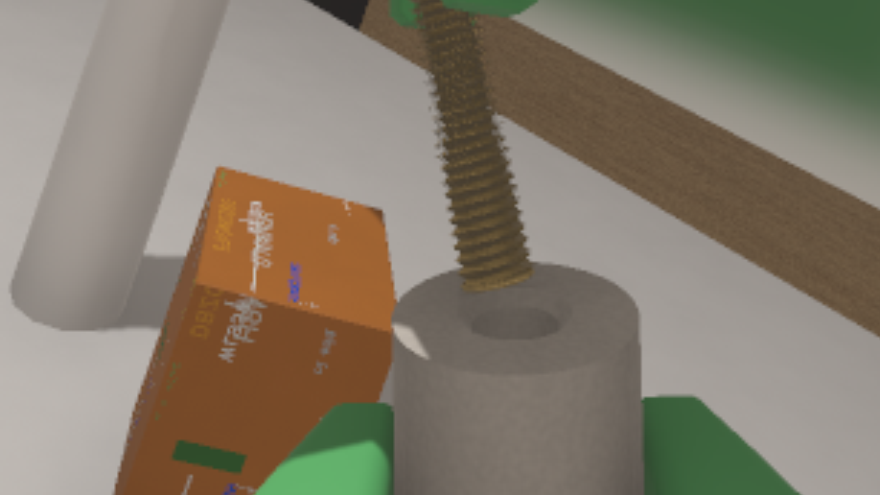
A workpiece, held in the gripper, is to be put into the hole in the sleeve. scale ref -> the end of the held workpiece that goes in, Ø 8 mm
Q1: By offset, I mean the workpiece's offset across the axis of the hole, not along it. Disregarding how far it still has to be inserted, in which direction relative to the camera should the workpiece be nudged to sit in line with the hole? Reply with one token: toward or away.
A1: toward

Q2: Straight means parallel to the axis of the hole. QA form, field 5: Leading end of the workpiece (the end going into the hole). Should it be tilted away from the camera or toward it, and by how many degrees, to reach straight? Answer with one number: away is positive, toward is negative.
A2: 13°

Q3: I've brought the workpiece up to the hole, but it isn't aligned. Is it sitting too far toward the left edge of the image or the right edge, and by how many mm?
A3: The left edge, 1.6 mm

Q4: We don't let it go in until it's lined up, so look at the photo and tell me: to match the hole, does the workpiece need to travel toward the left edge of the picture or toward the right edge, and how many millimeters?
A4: Toward the right edge, 1.6 mm

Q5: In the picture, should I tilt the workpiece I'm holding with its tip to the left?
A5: Yes

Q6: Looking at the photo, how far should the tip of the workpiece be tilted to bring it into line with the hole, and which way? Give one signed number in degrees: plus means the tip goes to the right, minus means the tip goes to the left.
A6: -11°
